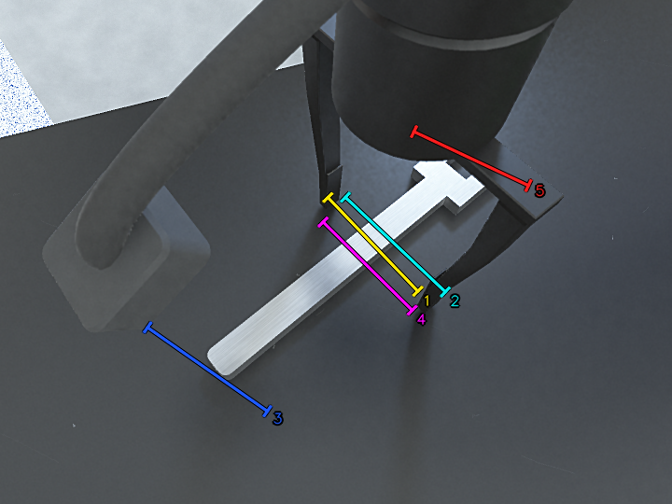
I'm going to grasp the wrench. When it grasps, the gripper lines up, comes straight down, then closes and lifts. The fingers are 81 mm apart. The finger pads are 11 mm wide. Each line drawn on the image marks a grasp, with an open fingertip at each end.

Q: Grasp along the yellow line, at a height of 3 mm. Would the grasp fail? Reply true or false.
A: false
